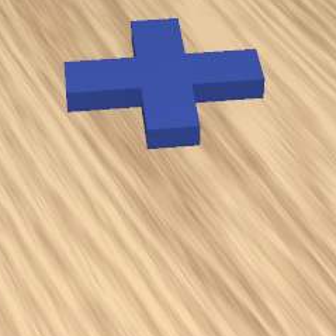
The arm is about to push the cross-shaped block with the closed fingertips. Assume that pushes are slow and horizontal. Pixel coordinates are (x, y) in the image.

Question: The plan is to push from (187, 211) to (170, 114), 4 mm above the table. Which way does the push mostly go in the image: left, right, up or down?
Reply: up

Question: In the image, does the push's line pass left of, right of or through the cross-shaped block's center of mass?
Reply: Through it

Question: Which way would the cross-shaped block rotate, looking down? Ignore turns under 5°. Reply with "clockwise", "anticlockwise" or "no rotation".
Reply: no rotation
